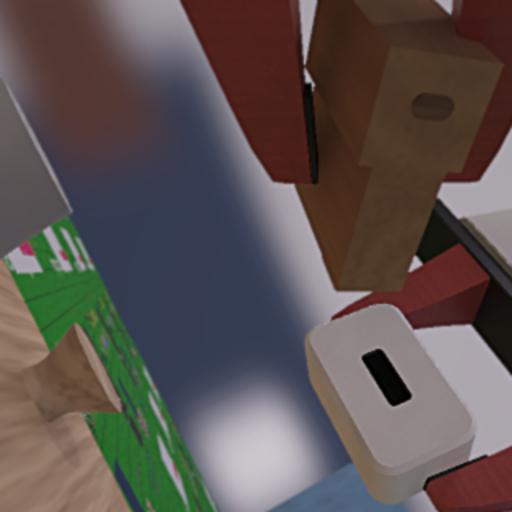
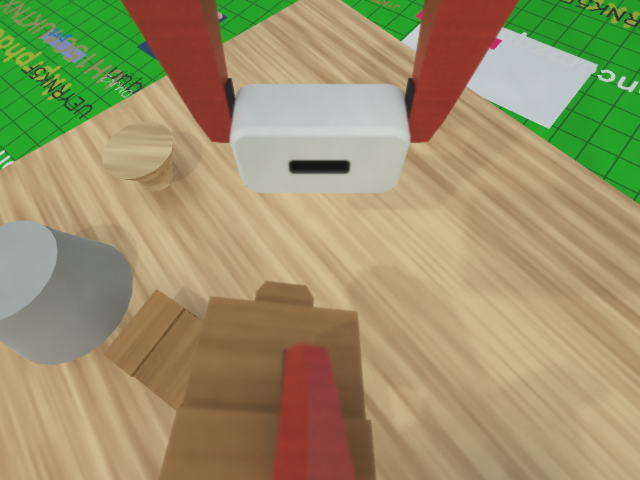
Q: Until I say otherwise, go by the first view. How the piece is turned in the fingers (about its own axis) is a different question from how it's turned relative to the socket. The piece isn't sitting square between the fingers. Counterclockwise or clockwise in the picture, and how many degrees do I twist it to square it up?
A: Clockwise, 19°

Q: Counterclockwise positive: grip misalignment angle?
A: +19°

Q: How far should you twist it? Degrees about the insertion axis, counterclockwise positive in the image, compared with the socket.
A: +10

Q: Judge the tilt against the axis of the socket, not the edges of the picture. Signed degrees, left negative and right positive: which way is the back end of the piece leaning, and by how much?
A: +15°

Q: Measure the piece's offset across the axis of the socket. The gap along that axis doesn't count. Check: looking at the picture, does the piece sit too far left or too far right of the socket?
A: Too far left

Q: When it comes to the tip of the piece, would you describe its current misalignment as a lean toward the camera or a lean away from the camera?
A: Toward

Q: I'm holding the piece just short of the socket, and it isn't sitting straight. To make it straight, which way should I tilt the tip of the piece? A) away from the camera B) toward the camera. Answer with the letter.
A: A

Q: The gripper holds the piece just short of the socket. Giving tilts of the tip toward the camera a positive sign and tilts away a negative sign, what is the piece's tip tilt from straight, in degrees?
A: +8°

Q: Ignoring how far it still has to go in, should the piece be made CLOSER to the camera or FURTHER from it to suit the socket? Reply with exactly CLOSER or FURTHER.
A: CLOSER

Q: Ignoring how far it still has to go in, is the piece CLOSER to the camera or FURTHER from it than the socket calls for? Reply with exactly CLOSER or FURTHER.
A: FURTHER
